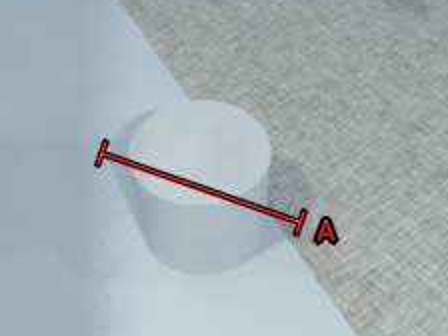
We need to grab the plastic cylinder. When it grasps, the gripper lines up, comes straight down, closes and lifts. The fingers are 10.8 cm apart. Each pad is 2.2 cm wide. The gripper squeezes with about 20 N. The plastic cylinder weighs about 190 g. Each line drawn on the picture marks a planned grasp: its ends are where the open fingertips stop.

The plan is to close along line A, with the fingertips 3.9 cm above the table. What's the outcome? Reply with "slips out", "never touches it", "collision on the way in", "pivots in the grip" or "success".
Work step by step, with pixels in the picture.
Open fingertips: [101, 153] and [300, 222]
Way in: clear.
The fingers overlap it by 2.0 cm from their tips.
Width at the pads: 6.6 cm
Once gripped, the pads press on it head-on.
Weight: about 190 g
Center of mass: [201, 188], 0.7 cm horizontally from the middle of where it's gripped
The pads can hold that.
Answer: success
